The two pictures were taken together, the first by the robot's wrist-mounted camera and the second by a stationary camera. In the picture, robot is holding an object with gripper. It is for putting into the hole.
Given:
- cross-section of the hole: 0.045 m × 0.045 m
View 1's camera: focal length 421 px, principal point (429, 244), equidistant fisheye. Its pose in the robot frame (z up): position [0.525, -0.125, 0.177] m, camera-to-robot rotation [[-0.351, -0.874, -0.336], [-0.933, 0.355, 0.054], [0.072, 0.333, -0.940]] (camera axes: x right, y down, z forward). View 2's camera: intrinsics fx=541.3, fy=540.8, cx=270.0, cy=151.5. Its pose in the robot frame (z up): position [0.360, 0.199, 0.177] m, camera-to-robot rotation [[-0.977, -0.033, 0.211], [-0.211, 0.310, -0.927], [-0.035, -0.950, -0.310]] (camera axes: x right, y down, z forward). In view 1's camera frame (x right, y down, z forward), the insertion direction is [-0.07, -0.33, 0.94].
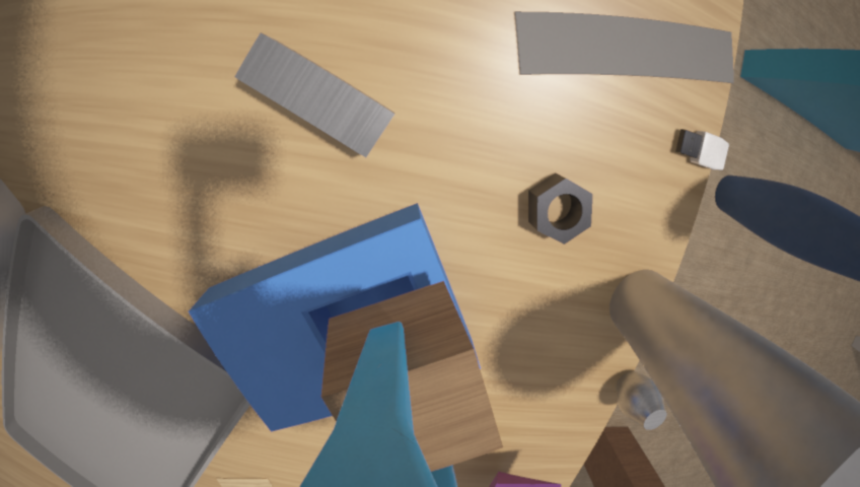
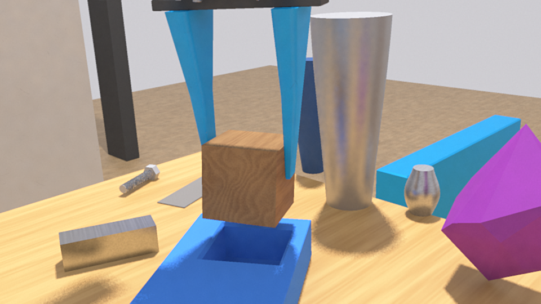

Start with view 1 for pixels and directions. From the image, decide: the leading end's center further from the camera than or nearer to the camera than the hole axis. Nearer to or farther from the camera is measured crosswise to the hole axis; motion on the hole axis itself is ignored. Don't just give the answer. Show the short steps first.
View 1: leading end at (404, 347), hole at (378, 340)
View 2: leading end at (250, 210), hole at (249, 241)
Let g be the gap along the axis, d the offset away from view 1's camera, and s the offset to the right in view 1
s ≈ 10.7 mm
In view 1 it looks 1.9 mm out along the axis: 0.54 g + 0.84 d - 0.05 s = 1.9
In view 2 it looks 19.0 mm out along the axis: 0.89 g - 0.29 d + 0.35 s = 19.0
Solving: g = 15.0 mm, d = -6.7 mm
Answer: nearer
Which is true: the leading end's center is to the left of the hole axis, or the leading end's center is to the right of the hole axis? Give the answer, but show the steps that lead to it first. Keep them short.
Leading end at (404, 347), hole at (378, 340)
Gap along the axis ≈ 14.9 mm
Pushed straight in, it lands at (404, 327)
Its miss has a component of 25.5 px to the right
Scale that way ≈ 2.38 px/mm
Offset = 25.5 / 2.38 = 10.7 mm
Answer: right
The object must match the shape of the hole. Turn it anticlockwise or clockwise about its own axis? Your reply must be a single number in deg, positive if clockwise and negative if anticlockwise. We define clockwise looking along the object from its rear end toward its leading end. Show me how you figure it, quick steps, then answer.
Across its leading end, its midline runs from (351, 364) to (459, 328)
Matched to the hole, that would run from (352, 366) to (458, 325)
So it's rolled about 4° clockwise
Answer: -4
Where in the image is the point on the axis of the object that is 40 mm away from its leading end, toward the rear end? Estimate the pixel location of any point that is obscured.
(418, 418)
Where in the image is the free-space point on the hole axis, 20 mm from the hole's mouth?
(376, 368)
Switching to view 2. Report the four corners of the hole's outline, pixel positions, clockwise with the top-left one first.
(223, 223), (292, 227), (278, 263), (200, 257)
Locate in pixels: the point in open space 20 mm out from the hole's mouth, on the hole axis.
(247, 211)
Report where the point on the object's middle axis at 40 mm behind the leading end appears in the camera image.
(250, 146)
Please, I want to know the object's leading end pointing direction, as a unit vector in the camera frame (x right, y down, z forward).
[-0.02, 0.97, 0.25]
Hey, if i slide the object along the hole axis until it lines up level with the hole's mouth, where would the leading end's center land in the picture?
(251, 232)
